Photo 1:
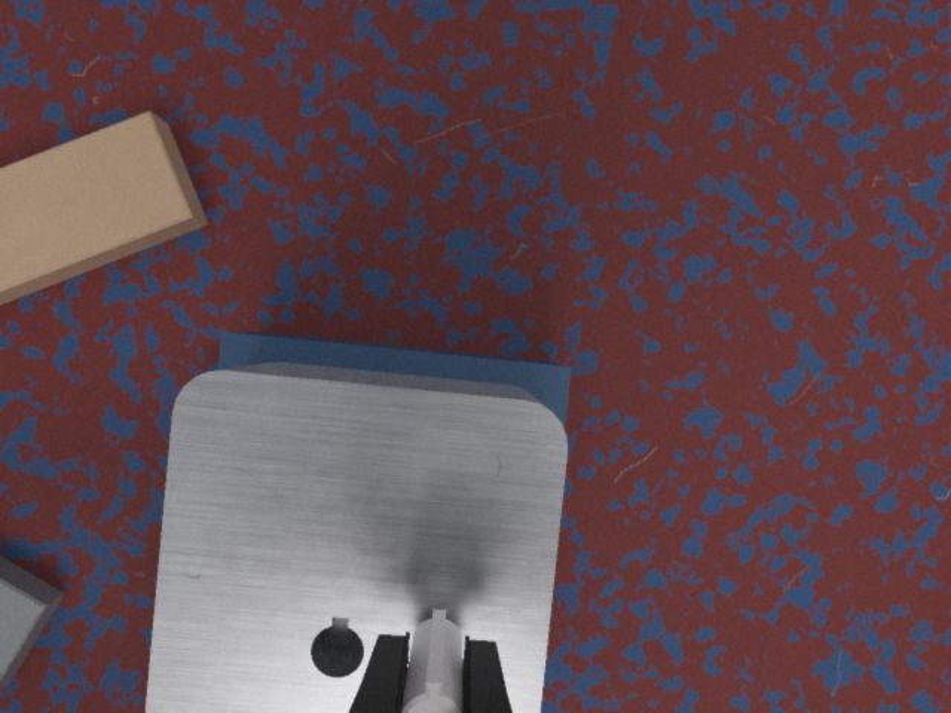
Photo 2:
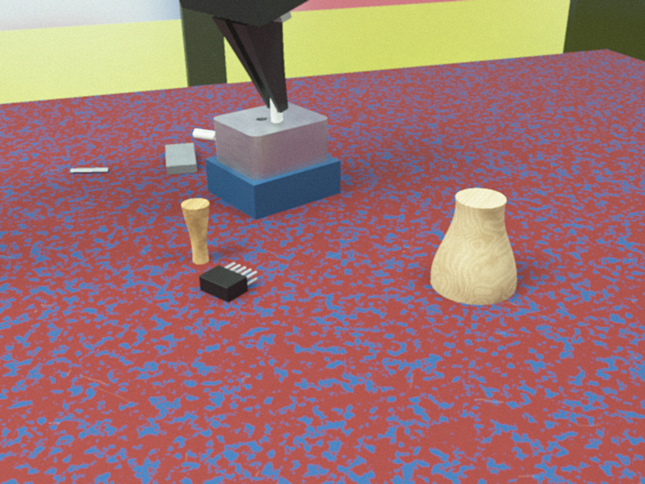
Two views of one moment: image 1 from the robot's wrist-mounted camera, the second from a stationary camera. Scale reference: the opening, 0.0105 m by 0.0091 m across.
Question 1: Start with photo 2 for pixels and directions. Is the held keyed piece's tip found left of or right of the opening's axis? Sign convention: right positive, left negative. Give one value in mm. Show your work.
Leading end at [276, 121], opening at [261, 119]
Gap along the axis ≈ 1.1 mm
Pushed straight in, it lands at [276, 123]
Its miss has a component of 15.1 px right
Scale that way ≈ 1.22 px/mm
Offset = 15.1 / 1.22 = 12.4 mm
So: 12.4

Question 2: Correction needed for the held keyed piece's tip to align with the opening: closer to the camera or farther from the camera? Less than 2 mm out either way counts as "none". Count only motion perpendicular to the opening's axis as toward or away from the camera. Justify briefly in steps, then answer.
Photo 2: leading end at [276, 121], opening at [261, 119]
Photo 1: leading end at [437, 640], opening at [337, 651]
Let g be the gap along the axis, d the offset away from photo 2's camera, and s the offset to the right in photo 2
s ≈ 12.4 mm
In photo 2 it looks -2.5 mm out along the axis: 0.96 g + 0.3 d = -2.5
In photo 1 it looks 15.1 mm across the axis (right is positive): -0.95 d + 0.31 s = 15.1
Solving: g = 1.1 mm, d = -11.8 mm
So: Farther
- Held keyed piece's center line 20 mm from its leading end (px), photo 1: [432, 704]
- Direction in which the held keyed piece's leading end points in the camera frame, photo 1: [-0.02, -0.04, 1.00]
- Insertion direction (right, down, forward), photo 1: [-0.03, -0.03, 1.00]
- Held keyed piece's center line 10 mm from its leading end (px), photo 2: [275, 109]
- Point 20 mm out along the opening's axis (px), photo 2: [260, 95]
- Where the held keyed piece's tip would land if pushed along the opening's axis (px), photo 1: [437, 637]

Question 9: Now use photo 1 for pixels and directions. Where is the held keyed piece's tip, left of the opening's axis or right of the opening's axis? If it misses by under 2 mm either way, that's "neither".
Right
